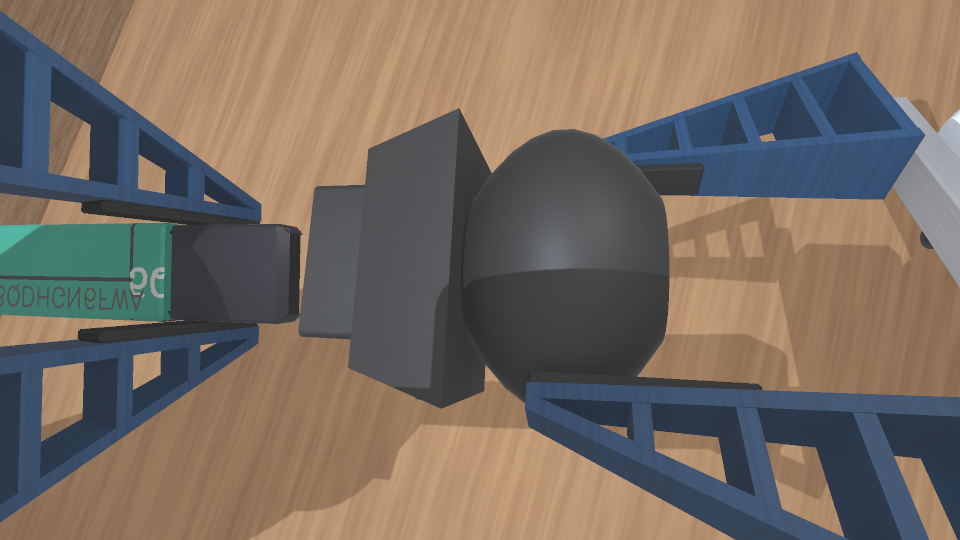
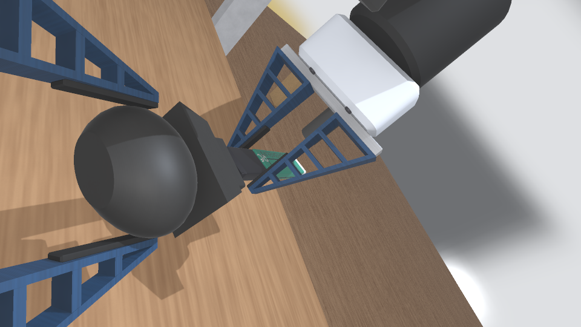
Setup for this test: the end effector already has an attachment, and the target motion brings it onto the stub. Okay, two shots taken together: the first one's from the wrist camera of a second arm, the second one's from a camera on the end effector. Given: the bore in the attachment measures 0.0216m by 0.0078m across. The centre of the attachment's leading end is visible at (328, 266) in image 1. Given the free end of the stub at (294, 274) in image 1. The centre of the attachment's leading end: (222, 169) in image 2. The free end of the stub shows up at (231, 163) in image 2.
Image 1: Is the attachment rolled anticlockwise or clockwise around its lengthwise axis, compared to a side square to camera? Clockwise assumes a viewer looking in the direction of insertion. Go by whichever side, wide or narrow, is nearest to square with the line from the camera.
Clockwise

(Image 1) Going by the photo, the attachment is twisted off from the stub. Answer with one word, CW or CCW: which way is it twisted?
CW

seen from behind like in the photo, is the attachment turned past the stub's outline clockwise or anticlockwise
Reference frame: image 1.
clockwise

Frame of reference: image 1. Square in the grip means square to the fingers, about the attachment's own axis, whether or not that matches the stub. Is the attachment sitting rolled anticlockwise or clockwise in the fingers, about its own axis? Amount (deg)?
31° anticlockwise

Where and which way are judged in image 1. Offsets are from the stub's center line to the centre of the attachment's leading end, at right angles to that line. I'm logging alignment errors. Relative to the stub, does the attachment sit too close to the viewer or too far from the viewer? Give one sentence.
It sits too far from the viewer.

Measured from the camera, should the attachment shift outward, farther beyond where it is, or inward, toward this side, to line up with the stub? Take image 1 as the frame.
Inward

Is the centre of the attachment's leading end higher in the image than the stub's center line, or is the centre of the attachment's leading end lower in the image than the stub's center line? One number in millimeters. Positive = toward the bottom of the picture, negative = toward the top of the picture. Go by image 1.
-2
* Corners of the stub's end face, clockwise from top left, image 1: (287, 228), (303, 231), (301, 317), (285, 319)
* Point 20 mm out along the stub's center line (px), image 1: (379, 275)
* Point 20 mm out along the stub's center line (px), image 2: (208, 162)
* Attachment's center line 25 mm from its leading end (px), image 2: (190, 169)
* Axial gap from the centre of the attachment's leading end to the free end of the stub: 6 mm
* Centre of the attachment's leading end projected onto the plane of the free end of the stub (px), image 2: (229, 169)
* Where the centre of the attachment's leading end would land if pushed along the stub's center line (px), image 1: (303, 265)

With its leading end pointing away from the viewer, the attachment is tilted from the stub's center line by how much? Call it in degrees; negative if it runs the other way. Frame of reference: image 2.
0

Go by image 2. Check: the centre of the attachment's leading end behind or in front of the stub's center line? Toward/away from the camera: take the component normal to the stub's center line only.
Behind

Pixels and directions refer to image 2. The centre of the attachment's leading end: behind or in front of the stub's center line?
Behind

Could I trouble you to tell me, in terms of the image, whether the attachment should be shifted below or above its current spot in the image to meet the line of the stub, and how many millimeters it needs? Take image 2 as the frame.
Above, 3 mm
